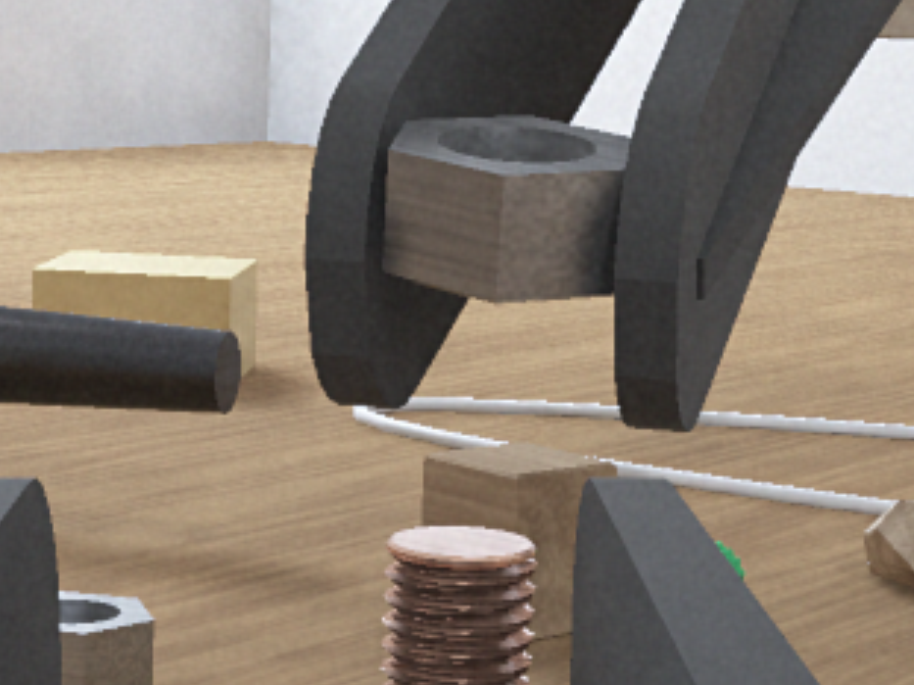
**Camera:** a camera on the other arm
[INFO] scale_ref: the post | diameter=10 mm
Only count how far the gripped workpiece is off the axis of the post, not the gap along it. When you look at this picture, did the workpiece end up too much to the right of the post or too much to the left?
right
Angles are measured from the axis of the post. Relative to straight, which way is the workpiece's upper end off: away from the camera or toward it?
Its upper end is off toward the camera.
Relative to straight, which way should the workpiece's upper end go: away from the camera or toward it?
Its upper end should go away from the camera.
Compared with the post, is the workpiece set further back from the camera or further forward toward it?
Further back
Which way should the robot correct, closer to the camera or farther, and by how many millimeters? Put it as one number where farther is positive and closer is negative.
-13 mm
